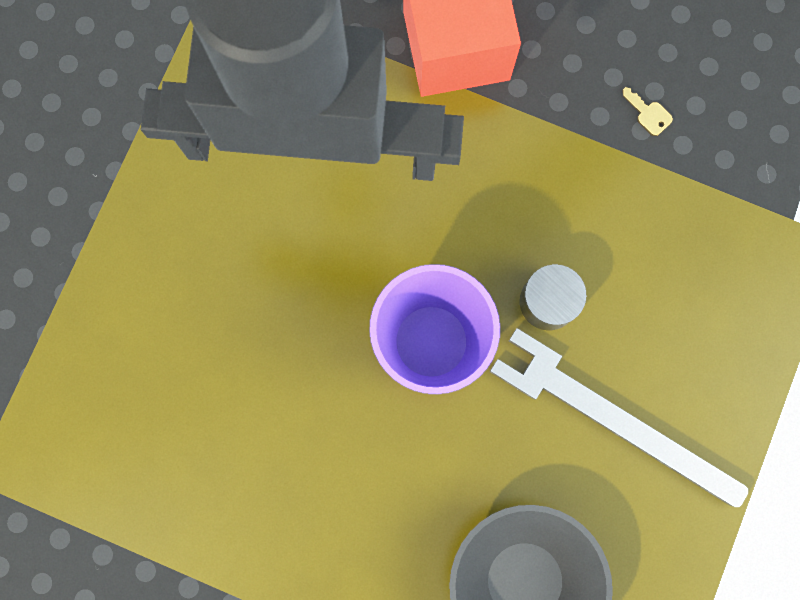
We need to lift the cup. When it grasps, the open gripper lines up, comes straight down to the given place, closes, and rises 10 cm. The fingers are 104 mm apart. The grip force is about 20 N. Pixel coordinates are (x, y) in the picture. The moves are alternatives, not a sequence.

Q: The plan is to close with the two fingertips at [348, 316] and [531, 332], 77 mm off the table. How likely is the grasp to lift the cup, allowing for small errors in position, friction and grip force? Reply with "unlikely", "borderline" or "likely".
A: unlikely

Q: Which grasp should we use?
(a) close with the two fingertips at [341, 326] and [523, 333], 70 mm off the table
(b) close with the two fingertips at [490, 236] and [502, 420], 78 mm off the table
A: (a)

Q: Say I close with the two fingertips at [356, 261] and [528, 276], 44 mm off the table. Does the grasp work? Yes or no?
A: No

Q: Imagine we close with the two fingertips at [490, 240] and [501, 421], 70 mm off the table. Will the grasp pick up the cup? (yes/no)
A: no

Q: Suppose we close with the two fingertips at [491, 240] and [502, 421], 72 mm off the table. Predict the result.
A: It slips out as the fingers close.

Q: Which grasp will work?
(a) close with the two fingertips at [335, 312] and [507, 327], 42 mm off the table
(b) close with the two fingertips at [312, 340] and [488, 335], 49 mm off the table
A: (a)

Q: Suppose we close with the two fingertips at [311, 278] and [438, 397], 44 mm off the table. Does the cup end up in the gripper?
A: No.

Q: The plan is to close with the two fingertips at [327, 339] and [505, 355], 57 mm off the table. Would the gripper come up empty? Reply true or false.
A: false

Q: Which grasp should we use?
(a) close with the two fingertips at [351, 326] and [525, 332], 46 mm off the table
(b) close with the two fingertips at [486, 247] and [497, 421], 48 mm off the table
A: (a)
